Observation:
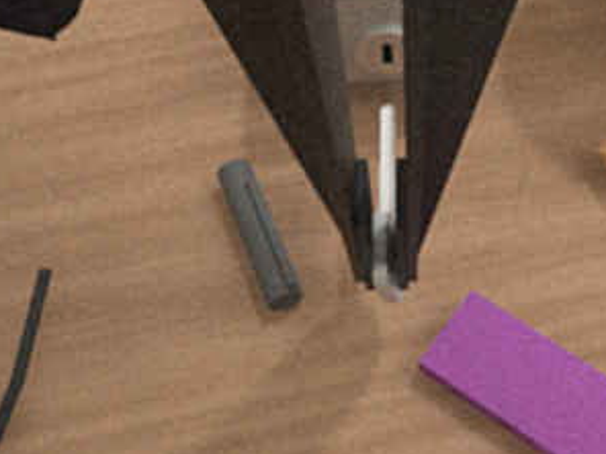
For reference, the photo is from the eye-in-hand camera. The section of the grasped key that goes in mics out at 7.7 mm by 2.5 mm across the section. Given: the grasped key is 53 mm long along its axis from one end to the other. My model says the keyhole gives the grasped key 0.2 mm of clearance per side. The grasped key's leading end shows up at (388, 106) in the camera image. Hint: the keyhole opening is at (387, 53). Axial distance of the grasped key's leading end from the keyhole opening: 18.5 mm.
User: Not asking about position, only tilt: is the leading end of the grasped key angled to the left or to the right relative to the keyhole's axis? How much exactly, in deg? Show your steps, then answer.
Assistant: Leading end at (388, 106)
50 mm back along its center line: (388, 286)
If it were straight, that would be at (396, 283)
The difference has a component of 8.1 px to the left
At about 4.17 px/mm, that's 8.1 / 4.17 = 1.9 mm
Its back end leans asin(1.9 / 50) = 2° that way, so its leading end points to the right
Answer: 2 deg right
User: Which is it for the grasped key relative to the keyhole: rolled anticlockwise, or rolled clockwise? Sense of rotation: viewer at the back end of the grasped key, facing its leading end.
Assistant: anticlockwise
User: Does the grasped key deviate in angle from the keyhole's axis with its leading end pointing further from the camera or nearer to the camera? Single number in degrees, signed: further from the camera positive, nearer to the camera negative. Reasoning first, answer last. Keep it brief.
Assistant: If it were straight, the grasped key would be seen about 55° from end-on
It's seen about 57° from end-on
Its back end leans 57 - 55 = 2° further from the camera, so its leading end points nearer to the camera
Answer: -2
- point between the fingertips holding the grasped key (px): (387, 260)
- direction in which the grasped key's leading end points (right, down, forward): [-0.01, -0.94, 0.33]
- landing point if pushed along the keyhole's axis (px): (386, 49)
